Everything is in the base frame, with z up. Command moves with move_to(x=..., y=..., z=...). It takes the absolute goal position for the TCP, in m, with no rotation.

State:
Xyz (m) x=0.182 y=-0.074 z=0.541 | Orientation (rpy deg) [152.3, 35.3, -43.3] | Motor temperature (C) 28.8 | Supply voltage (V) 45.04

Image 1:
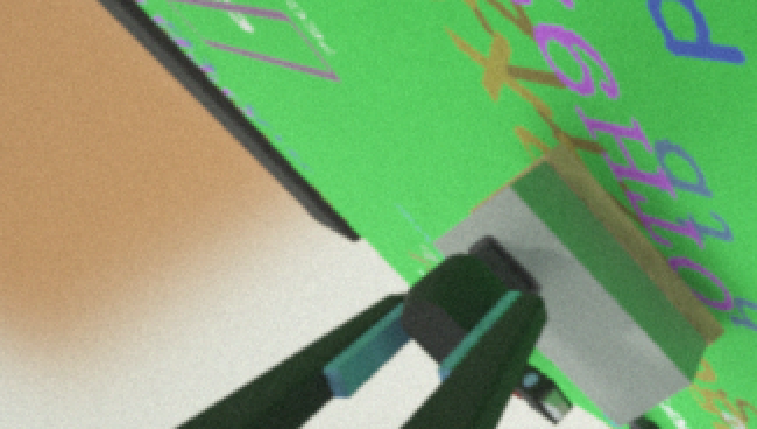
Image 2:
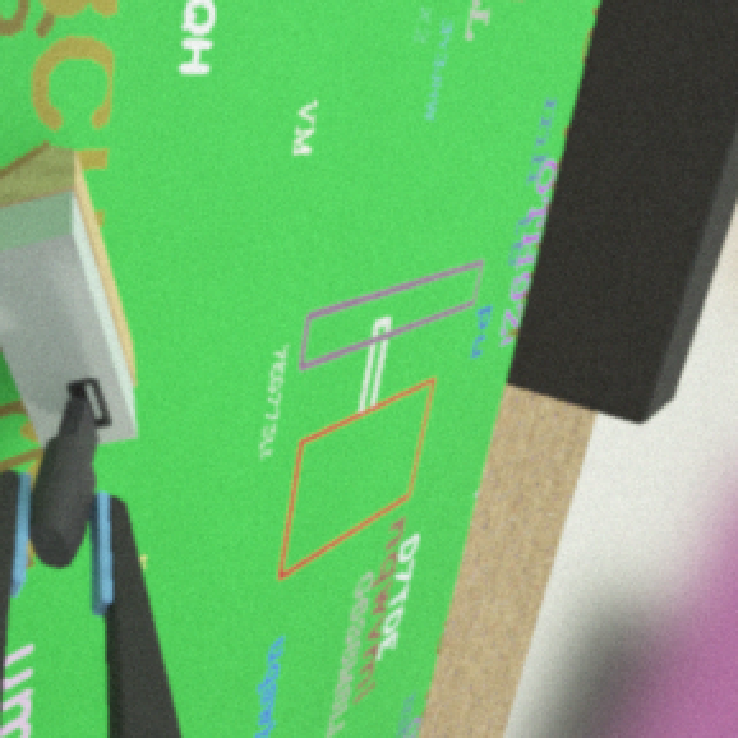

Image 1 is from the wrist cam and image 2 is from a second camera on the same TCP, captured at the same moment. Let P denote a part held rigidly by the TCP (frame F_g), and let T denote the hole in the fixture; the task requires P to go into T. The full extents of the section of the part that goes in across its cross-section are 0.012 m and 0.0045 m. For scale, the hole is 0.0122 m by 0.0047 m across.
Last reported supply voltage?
45.04 V
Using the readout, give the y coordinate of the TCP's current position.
-0.074
